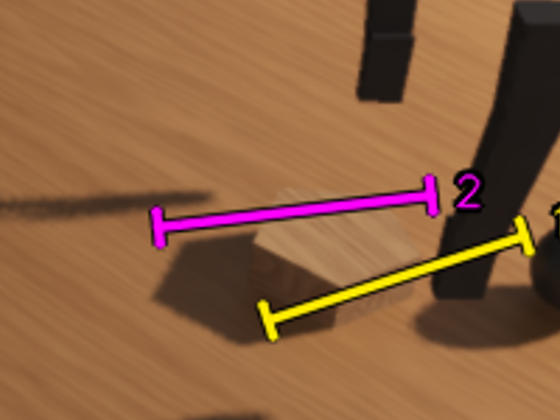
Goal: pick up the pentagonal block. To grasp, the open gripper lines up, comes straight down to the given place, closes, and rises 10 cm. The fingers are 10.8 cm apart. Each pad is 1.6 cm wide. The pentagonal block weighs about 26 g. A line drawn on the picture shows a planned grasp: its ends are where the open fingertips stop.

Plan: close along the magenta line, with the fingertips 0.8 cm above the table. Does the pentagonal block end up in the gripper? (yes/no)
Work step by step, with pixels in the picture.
Open fingertips: (158, 227) and (431, 195)
Way in: clear.
The fingers overlap it by 1.1 cm from their tips.
They meet a corner or a slope.
That's too steep for friction to hold.
Answer: no
